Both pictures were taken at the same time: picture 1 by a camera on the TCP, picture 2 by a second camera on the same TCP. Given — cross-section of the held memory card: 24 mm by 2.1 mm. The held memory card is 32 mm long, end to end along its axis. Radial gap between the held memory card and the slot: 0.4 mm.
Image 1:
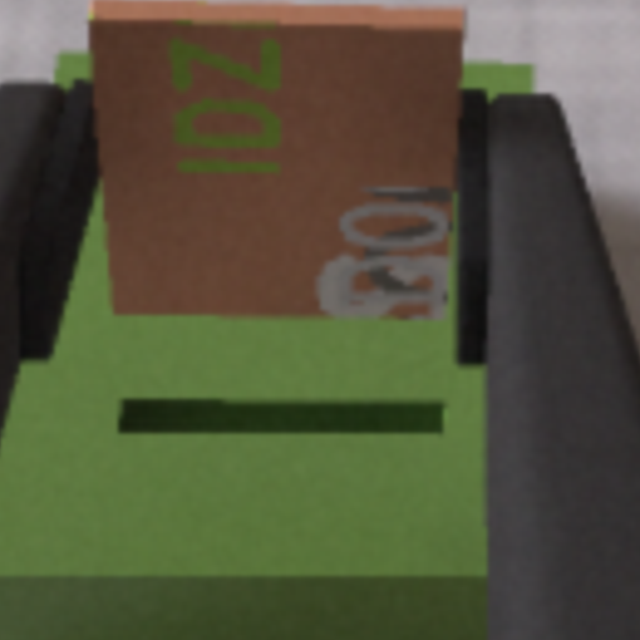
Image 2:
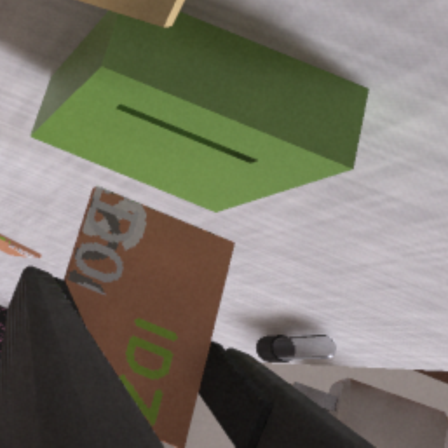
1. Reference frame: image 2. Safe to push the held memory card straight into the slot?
Yes. It's lined up and straight, so slide it straight in.
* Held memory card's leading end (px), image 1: (281, 306)
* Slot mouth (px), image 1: (283, 416)
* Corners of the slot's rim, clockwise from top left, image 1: (121, 399), (444, 401), (443, 434), (117, 432)
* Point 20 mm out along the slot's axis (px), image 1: (280, 260)
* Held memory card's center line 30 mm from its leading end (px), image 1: (278, 33)
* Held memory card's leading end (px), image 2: (163, 214)
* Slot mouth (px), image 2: (186, 134)
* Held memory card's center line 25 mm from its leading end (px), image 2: (119, 370)
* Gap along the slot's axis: 14.3 mm
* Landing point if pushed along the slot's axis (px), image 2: (185, 134)
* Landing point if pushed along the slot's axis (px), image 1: (283, 416)

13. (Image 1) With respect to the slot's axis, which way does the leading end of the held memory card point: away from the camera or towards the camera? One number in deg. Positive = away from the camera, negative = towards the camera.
0
